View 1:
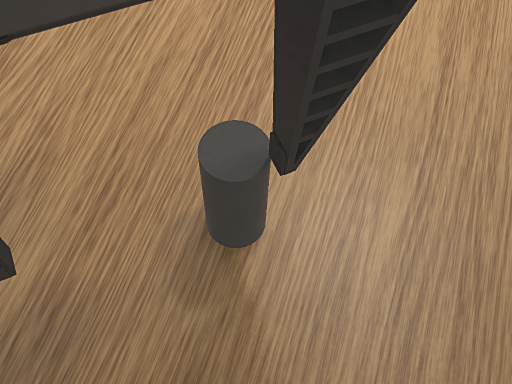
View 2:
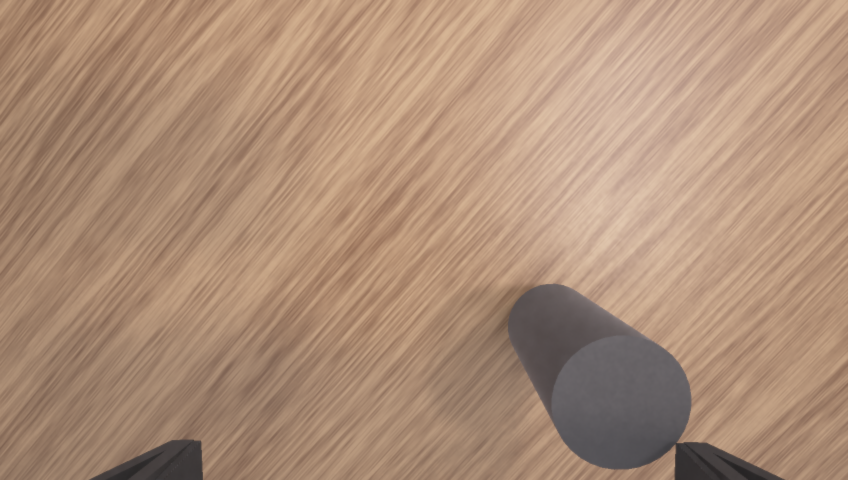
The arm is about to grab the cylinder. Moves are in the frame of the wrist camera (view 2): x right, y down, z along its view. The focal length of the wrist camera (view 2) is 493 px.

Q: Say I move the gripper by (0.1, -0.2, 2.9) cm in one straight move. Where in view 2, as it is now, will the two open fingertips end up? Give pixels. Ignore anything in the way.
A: (254, 405) and (620, 407)

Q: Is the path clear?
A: No

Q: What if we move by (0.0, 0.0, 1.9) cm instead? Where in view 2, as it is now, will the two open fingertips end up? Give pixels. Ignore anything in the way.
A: (237, 429) and (633, 431)

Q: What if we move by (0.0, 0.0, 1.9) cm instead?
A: (237, 429) and (634, 431)

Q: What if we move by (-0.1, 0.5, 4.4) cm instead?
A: (267, 412) and (596, 413)
